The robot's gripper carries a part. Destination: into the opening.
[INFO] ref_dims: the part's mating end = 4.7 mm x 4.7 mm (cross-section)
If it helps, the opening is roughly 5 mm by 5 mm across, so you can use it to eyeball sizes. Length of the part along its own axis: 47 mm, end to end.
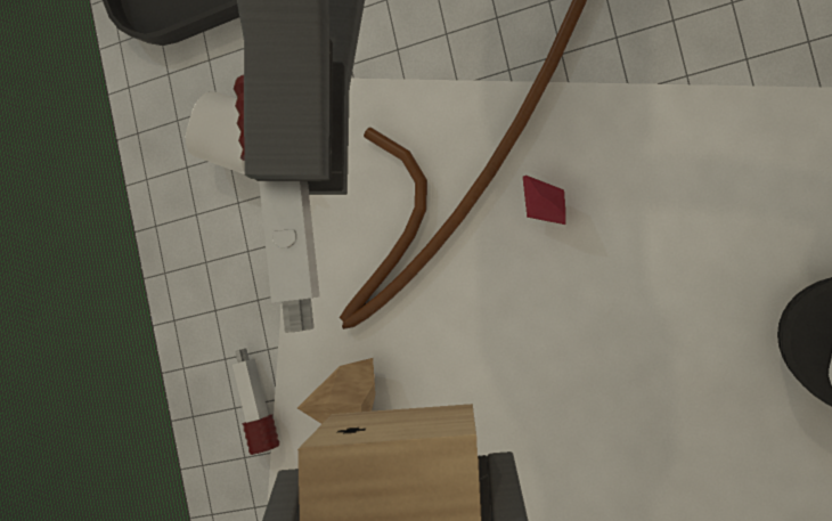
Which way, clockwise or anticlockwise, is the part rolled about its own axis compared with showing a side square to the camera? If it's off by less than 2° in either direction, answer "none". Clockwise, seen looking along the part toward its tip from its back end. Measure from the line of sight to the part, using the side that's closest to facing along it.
Clockwise
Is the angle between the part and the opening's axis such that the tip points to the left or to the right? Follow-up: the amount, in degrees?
4° right
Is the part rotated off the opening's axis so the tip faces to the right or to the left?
Right
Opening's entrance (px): (351, 430)
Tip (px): (299, 330)
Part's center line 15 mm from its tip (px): (291, 248)
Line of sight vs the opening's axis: 79°
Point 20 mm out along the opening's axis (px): (347, 318)
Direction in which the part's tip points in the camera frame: [0.12, 0.99, -0.06]
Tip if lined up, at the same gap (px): (347, 328)
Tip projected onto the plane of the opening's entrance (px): (303, 433)
